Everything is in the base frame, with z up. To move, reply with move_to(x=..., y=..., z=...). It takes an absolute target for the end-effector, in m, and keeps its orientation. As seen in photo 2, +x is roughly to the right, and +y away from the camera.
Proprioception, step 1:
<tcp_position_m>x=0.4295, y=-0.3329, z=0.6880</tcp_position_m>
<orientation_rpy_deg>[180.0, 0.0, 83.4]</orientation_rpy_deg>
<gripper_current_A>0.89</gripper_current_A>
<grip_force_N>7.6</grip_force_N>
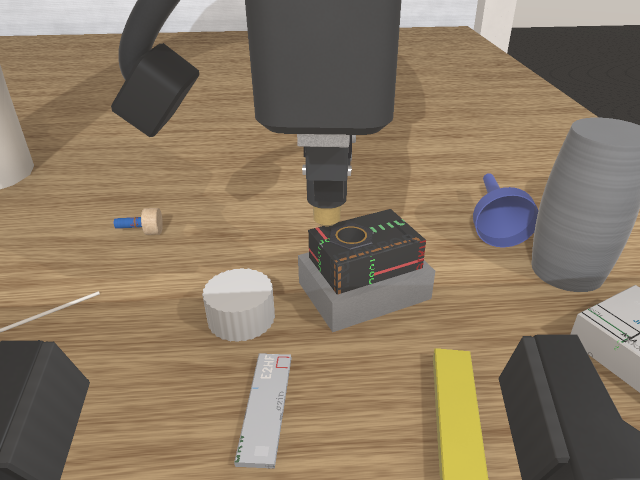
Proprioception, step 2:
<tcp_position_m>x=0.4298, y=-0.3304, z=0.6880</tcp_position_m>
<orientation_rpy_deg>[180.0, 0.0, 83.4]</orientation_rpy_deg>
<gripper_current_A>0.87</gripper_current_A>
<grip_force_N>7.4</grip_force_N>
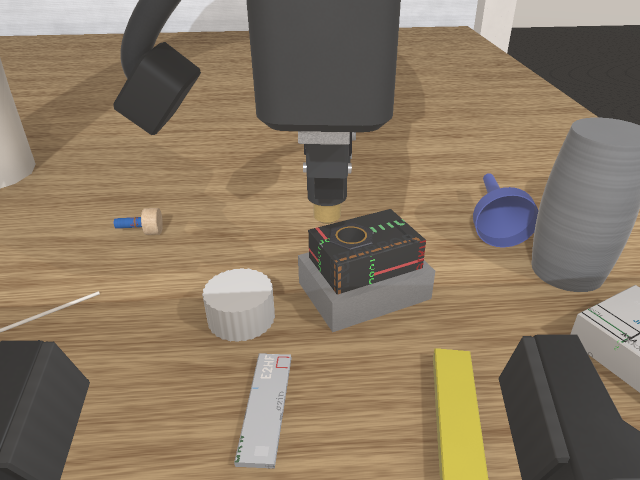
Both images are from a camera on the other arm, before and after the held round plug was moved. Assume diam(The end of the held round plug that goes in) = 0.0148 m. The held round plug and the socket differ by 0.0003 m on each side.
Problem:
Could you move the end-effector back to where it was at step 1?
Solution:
move_to(x=0.4295, y=-0.3329, z=0.6880)

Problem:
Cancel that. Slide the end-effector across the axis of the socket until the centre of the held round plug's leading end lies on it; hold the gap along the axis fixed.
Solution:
move_to(x=0.4431, y=-0.3321, z=0.6880)
